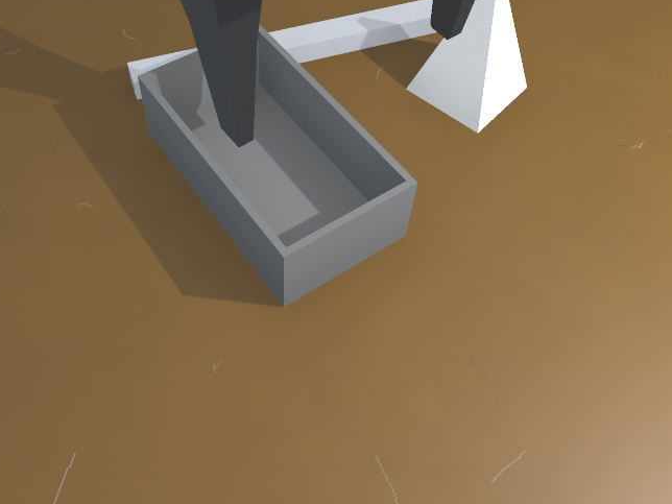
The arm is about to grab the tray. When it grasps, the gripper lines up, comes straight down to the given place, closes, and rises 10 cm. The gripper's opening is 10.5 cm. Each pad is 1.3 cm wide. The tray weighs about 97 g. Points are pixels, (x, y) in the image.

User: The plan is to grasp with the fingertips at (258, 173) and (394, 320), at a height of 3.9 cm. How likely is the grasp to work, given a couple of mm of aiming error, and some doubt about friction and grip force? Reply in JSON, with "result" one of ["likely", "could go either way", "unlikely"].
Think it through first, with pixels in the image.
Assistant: Way in: clear.
The fingers overlap it by 0.6 cm from their tips.
Width at the pads: 0.3 cm
Once gripped, the pads press on it head-on.
Weight: about 97 g
Center of mass: (270, 162), 7.3 cm horizontally from the middle of where it's gripped
The pads can hold that.
Answer: {"result": "likely"}
